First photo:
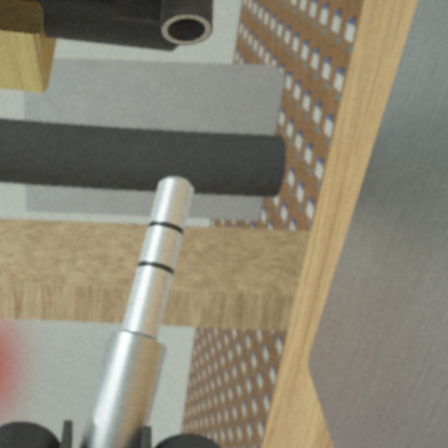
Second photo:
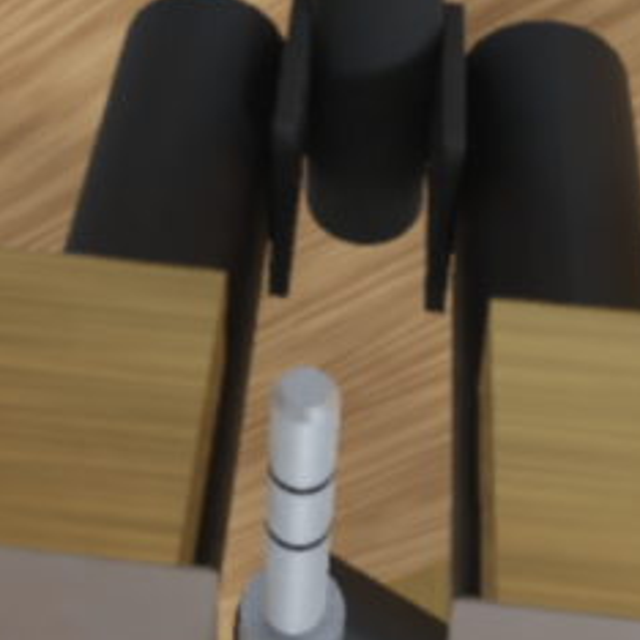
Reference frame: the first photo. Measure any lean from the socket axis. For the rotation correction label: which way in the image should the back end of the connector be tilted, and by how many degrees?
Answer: Right, 11°

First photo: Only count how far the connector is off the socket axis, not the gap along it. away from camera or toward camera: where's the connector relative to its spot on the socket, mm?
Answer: away from camera, 4 mm

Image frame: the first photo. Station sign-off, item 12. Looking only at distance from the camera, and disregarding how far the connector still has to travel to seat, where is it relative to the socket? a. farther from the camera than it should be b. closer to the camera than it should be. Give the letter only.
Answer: a

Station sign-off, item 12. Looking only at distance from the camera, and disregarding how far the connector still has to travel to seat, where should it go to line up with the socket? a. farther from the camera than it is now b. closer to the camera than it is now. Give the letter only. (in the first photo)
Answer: b
